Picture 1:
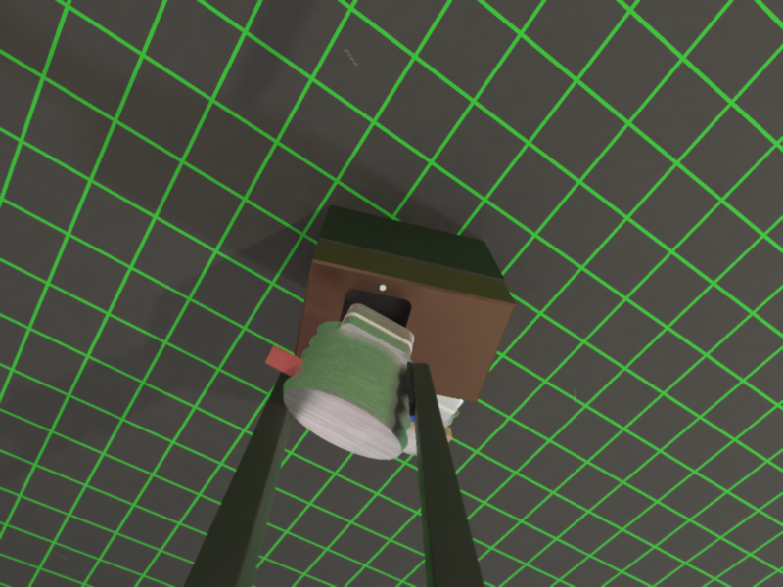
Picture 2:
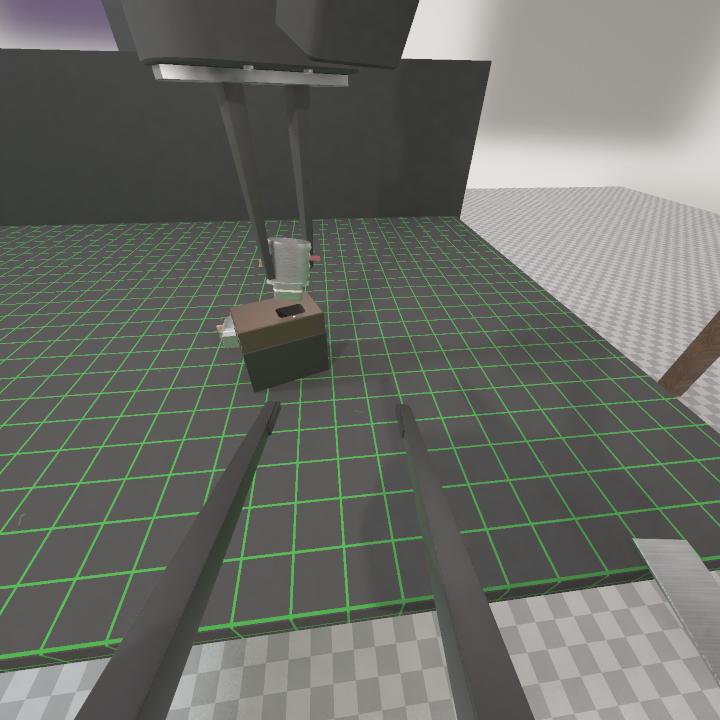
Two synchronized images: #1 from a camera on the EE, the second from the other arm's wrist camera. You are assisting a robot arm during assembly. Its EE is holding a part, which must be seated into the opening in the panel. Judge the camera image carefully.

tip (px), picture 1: (374, 335)
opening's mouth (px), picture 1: (375, 315)
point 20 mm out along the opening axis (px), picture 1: (374, 345)
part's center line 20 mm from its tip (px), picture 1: (363, 367)
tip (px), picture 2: (288, 296)
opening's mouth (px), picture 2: (290, 310)
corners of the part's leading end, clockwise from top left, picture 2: (274, 292), (300, 293), (301, 301), (274, 300)
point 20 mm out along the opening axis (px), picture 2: (287, 289)
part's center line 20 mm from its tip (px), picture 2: (288, 273)
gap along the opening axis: 14 mm
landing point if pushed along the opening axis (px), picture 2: (290, 310)
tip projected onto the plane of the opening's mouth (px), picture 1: (375, 315)
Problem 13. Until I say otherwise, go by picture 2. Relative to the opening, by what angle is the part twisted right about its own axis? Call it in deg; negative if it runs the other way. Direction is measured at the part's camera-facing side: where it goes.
-14
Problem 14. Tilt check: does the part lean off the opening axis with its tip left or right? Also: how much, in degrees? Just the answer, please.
9 degrees left
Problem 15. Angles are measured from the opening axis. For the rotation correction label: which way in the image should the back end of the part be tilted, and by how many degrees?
Left, 9°
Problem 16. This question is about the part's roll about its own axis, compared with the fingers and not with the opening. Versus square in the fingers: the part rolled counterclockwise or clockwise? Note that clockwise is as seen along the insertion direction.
clockwise
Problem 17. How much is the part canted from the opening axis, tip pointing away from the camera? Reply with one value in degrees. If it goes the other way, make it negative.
-2
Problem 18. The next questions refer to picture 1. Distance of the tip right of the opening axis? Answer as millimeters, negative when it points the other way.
0
